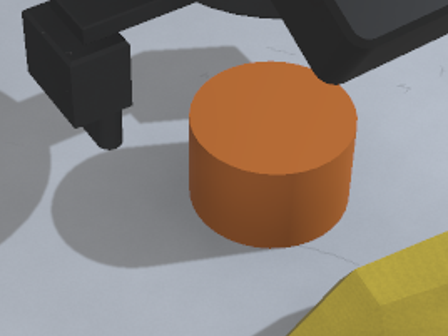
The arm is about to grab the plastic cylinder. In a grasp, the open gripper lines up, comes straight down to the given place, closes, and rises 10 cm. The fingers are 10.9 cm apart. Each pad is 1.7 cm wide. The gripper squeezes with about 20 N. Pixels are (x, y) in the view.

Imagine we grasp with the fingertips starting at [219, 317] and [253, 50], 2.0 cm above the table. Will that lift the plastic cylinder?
Yes.
